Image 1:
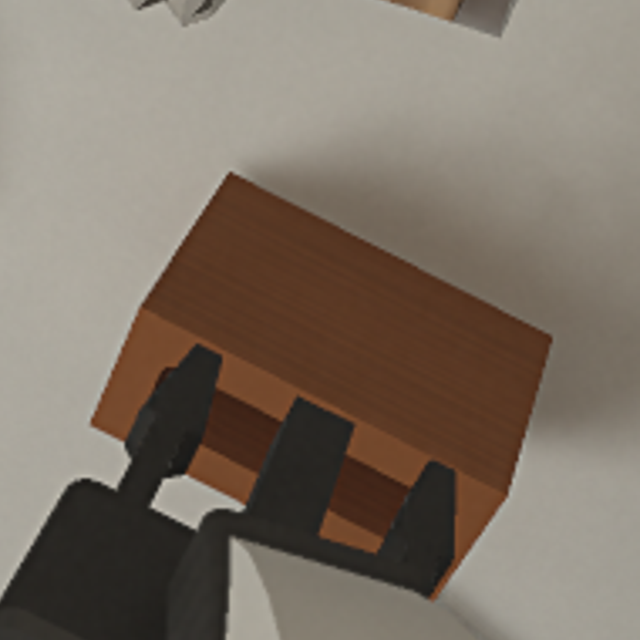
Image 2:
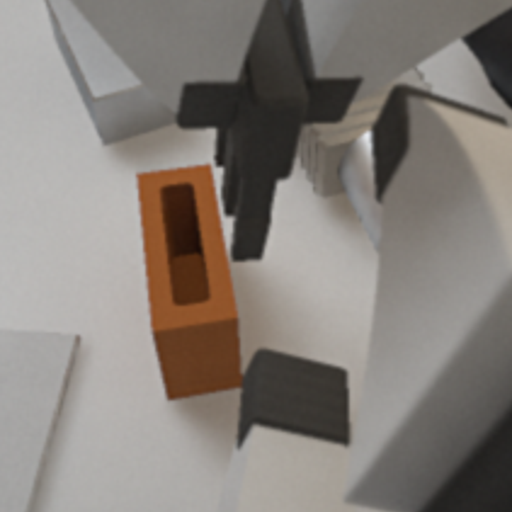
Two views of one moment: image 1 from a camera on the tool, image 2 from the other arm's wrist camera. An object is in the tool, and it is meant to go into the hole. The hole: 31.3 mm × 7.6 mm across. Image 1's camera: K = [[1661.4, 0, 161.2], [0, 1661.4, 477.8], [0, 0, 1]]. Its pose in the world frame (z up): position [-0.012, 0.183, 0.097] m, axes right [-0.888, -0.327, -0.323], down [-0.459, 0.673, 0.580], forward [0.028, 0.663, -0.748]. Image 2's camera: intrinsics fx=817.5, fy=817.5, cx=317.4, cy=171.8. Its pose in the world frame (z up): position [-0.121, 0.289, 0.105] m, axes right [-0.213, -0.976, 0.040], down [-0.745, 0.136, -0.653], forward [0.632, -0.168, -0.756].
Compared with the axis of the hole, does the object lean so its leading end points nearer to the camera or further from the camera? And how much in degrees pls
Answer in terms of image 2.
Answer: Further, 1°

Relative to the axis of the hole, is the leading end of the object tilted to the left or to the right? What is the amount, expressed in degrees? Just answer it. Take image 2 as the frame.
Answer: Left, 7°

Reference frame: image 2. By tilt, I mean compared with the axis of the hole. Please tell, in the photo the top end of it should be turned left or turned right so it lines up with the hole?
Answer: left

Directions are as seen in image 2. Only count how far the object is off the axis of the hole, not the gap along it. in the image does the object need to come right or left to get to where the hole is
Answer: left

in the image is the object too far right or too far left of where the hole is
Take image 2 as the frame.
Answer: too far right
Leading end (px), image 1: (313, 432)
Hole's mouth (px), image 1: (290, 459)
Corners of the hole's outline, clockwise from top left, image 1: (165, 361), (445, 505), (413, 554), (141, 414)
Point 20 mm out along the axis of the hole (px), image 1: (233, 582)
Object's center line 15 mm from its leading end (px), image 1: (281, 517)
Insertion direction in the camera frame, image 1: [0.32, -0.58, 0.75]
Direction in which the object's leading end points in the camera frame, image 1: [0.26, -0.51, 0.82]
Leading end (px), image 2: (237, 206)
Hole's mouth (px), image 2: (183, 240)
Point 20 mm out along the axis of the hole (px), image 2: (174, 178)
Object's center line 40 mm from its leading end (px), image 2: (258, 58)
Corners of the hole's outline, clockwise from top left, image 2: (158, 186), (193, 181), (211, 301), (173, 307)
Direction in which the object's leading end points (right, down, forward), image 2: [-0.16, 0.64, 0.75]
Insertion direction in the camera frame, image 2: [-0.04, 0.65, 0.76]
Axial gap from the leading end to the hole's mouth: 9 mm
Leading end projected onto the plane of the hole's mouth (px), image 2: (238, 233)
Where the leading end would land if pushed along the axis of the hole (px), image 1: (337, 378)

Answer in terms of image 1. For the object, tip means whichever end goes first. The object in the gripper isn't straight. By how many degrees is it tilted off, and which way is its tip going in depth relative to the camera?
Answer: 7°, tip away from the camera

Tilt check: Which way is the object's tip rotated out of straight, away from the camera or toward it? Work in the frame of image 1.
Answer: The tip is rotated 7° away from the camera.

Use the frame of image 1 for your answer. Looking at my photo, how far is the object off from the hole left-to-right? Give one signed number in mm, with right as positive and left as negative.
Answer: +1 mm

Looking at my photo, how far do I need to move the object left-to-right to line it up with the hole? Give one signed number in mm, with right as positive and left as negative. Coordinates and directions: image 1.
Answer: -1 mm
